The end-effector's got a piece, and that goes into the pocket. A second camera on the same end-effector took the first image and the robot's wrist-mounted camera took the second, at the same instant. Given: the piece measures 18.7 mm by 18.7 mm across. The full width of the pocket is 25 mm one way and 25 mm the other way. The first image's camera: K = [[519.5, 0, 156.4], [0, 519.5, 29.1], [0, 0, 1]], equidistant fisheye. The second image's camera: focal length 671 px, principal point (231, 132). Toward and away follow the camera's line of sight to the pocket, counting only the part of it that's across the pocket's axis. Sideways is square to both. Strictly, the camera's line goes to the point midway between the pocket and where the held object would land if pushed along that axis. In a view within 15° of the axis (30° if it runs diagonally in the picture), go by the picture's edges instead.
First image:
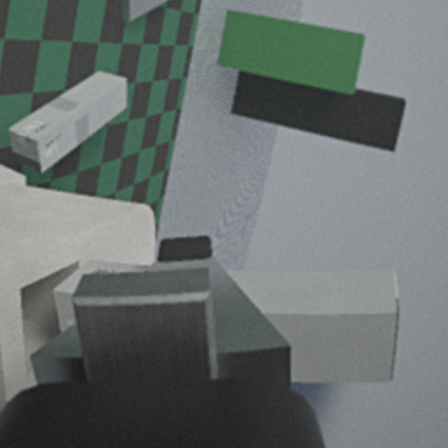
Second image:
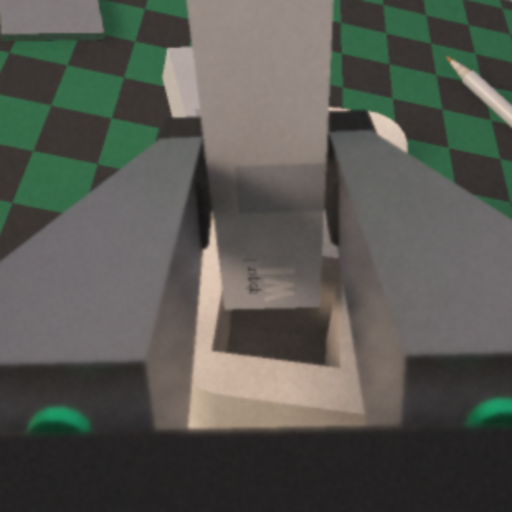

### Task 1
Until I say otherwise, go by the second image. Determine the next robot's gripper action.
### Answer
Swing the piece's back end 4° right and 4° towards the camera, pivoting on its tip. Turn it 8° clockwise, as seen from its back end. Shift the piece 3 mm right and 5 mm towards the camera. Then slide it straight in.
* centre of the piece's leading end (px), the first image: (75, 304)
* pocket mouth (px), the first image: (53, 316)
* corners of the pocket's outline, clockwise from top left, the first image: (20, 288), (79, 260), (81, 338), (26, 375)
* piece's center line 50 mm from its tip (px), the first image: (268, 324)
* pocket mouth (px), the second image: (280, 302)
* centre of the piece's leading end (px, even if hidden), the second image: (270, 270)
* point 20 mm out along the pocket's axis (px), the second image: (285, 247)
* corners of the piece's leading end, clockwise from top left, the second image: (228, 238), (309, 236), (316, 306), (227, 308)
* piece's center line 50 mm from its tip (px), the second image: (262, 79)
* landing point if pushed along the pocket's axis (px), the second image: (269, 280)
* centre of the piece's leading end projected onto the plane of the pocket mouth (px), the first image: (63, 301)
